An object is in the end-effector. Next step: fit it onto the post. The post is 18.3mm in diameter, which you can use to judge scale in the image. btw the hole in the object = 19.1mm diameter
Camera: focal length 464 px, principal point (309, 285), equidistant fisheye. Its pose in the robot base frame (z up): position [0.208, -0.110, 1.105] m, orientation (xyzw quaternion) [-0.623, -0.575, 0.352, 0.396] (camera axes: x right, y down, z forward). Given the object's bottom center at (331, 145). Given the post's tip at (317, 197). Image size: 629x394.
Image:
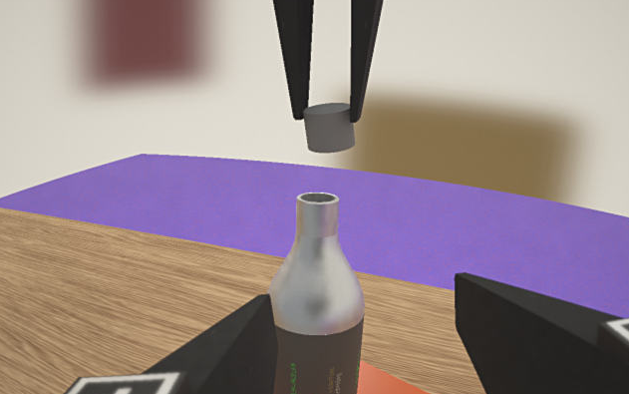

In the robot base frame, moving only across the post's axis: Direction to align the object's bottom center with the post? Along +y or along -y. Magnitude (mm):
9.2 mm -y
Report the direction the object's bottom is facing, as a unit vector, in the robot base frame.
[-0.13, 0.16, -0.98]
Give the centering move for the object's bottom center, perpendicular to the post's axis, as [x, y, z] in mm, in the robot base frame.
[27.6, -9.2, 0.0]
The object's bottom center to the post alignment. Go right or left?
Left
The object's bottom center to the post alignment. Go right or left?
Left
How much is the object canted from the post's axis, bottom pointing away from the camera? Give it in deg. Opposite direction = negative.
9
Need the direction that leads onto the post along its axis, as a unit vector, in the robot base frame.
[0.00, 0.00, -1.00]
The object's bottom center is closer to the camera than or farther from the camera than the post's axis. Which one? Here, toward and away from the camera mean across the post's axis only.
Farther
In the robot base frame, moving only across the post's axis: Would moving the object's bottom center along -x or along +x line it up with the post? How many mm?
27.6 mm +x
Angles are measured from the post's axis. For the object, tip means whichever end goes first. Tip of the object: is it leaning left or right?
Right.
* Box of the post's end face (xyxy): [296, 192, 339, 203]
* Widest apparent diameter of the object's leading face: 48 px
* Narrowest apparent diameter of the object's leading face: 14 px
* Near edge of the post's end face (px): (317, 203)
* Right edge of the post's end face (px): (339, 198)
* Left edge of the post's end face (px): (296, 197)
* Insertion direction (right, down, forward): [-0.02, 0.90, 0.44]
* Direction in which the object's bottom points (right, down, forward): [0.13, 0.82, 0.56]
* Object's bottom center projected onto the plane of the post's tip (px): (330, 182)
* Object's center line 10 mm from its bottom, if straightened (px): (332, 124)
